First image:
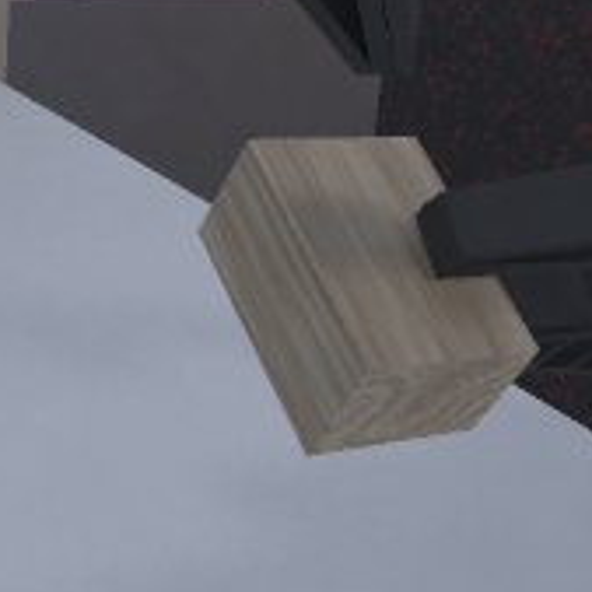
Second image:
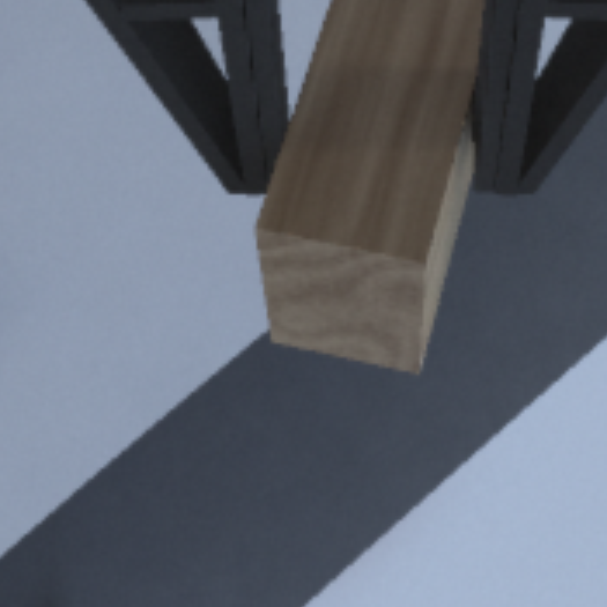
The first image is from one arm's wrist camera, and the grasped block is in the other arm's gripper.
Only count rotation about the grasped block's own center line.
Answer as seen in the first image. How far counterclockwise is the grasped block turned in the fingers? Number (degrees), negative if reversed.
14
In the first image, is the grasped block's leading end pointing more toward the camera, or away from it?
toward
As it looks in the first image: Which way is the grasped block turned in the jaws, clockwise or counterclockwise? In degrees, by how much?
14° counterclockwise
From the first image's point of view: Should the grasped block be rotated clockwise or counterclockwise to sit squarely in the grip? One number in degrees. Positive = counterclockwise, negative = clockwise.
-14
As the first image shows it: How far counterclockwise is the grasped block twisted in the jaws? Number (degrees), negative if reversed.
14
